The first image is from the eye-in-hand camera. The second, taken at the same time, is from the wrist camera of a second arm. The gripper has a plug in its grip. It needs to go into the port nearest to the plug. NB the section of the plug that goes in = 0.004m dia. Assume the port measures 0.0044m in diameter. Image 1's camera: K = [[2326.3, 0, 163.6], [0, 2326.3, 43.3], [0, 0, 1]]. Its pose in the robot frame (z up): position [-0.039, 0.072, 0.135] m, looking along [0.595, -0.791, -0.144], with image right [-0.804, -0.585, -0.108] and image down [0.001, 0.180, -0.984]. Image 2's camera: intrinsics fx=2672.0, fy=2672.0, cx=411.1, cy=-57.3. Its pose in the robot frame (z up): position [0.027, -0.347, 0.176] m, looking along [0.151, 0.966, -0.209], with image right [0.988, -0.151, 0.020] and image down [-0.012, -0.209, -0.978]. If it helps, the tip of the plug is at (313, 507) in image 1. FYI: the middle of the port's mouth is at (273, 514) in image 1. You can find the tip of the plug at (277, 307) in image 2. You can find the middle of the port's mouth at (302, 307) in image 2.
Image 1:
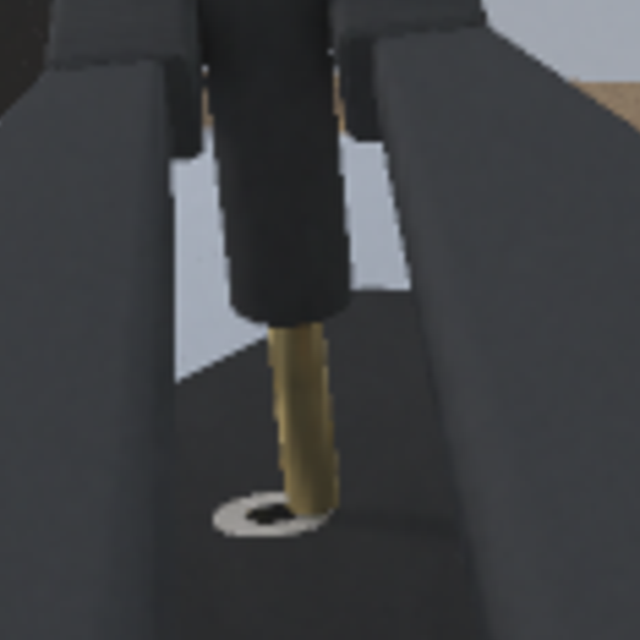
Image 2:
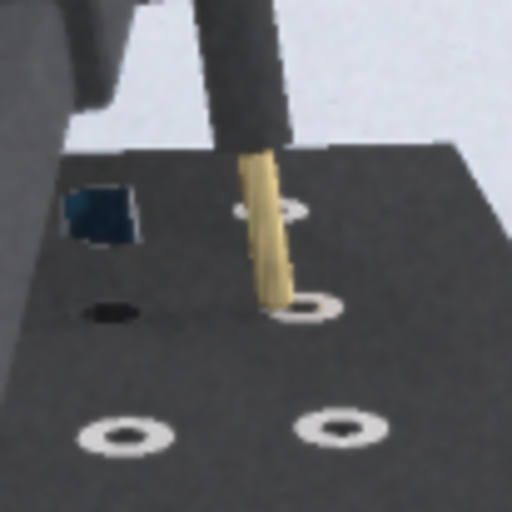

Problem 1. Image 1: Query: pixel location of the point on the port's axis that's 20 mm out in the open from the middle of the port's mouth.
(246, 257)
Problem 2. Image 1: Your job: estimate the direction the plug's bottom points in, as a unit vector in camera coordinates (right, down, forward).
[0.11, 0.92, 0.37]
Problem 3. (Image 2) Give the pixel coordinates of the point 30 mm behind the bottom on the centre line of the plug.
(238, 40)
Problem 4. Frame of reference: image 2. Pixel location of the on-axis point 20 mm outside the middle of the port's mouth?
(304, 134)
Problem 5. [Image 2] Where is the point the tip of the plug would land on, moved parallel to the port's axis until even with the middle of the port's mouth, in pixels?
(277, 311)
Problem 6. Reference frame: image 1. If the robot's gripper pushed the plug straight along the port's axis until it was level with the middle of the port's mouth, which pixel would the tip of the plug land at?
(314, 513)
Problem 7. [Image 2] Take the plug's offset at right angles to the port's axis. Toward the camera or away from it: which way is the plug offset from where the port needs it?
Toward
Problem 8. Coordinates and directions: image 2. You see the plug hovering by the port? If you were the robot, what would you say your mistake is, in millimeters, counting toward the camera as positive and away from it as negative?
+1.6 mm
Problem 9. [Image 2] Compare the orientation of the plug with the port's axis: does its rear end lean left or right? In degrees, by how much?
Left, 9°
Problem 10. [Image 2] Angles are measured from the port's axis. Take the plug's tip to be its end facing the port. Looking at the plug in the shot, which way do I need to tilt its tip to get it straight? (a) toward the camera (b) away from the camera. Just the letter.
b
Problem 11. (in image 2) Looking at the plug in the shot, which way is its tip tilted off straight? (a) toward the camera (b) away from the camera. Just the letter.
a
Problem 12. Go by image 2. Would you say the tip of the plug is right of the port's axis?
No
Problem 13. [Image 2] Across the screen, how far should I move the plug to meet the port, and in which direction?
2.7 mm to the right
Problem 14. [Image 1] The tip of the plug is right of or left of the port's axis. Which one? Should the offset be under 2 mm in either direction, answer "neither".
Right
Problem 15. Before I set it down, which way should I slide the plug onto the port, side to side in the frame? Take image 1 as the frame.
Left
